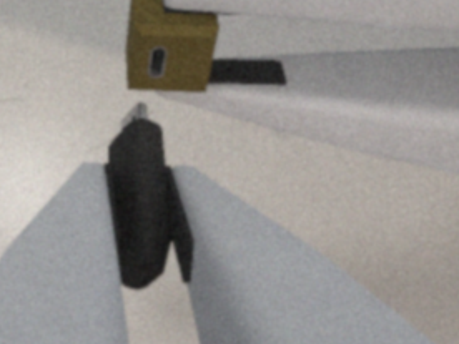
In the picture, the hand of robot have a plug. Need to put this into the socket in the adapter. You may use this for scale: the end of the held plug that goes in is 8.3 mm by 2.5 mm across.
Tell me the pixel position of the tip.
(133, 113)

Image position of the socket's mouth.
(157, 62)

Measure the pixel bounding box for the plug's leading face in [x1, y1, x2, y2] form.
[120, 101, 146, 125]

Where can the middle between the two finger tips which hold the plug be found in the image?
(136, 181)

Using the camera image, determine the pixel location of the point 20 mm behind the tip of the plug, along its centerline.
(137, 187)

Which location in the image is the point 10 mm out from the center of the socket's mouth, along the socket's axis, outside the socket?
(160, 93)

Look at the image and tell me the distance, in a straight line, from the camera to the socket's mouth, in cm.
17.9 cm

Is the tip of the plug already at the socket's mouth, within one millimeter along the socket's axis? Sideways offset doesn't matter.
No

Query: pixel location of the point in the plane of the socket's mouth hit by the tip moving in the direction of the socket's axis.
(130, 64)

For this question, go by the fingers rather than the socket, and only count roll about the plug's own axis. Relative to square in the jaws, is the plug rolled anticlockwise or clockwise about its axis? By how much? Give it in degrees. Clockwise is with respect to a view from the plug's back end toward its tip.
28° clockwise

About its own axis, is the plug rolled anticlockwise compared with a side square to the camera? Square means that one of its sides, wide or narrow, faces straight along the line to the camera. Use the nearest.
No

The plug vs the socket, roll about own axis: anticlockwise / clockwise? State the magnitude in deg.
28° clockwise

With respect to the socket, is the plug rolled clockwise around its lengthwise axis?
Yes
